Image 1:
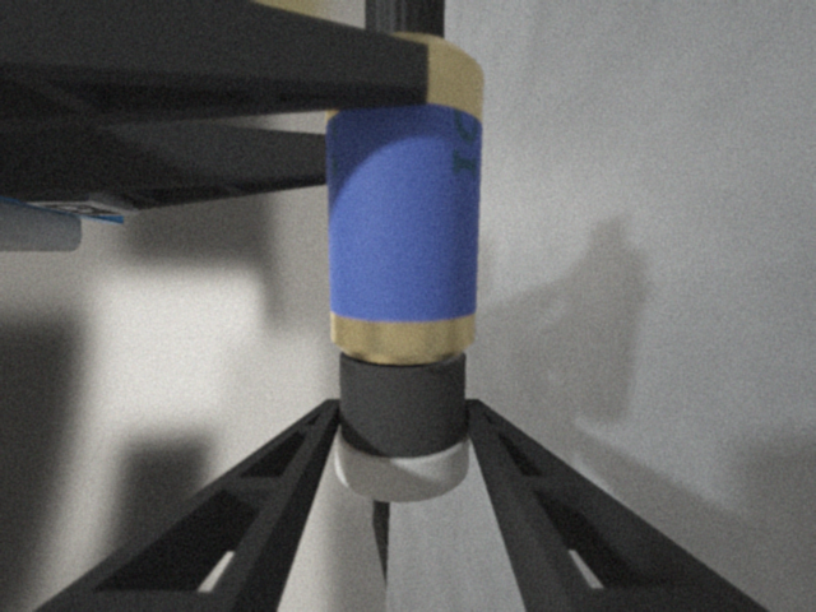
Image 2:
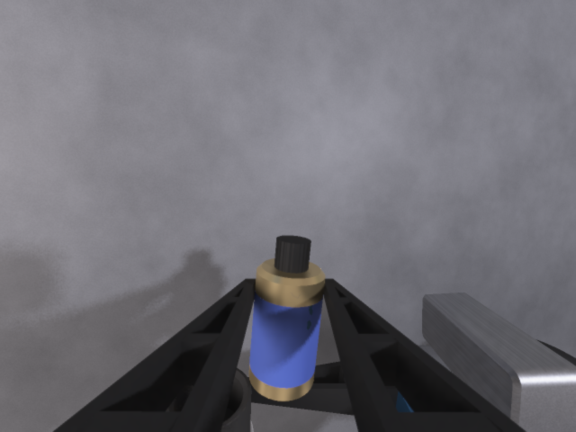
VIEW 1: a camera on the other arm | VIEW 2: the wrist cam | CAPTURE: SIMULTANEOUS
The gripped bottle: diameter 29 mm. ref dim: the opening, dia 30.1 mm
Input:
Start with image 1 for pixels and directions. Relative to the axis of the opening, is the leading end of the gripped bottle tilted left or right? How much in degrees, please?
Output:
0°
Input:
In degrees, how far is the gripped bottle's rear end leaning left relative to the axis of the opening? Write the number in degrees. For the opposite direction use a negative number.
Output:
0
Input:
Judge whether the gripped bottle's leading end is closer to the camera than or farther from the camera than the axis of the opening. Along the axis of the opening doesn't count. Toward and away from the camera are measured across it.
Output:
closer
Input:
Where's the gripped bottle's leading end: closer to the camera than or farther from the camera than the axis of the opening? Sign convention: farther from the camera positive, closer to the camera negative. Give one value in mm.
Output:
-32.0
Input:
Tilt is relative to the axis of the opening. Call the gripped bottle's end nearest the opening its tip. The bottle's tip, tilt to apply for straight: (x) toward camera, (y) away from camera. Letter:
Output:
x
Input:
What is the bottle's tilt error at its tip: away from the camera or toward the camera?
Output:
The tip is off by 3° away from the camera.
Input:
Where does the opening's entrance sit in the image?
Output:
(402, 352)
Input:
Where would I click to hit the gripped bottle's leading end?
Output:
(403, 345)
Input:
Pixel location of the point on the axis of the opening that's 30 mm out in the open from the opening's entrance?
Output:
(403, 250)
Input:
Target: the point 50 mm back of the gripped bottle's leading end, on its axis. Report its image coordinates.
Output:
(404, 83)
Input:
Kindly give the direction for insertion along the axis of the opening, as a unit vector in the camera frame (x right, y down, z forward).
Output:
[0.00, 0.99, 0.11]
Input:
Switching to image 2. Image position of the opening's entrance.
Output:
(209, 392)
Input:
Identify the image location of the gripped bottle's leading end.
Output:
(281, 377)
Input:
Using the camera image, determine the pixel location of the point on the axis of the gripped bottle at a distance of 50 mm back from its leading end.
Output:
(290, 271)
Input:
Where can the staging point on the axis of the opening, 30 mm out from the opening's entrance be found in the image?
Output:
(209, 331)
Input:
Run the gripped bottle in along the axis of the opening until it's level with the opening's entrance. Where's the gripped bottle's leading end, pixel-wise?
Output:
(280, 395)
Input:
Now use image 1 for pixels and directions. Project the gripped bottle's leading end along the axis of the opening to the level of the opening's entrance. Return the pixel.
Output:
(403, 387)
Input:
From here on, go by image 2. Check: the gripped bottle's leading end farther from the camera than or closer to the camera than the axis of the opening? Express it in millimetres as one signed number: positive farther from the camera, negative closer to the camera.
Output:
-4.8
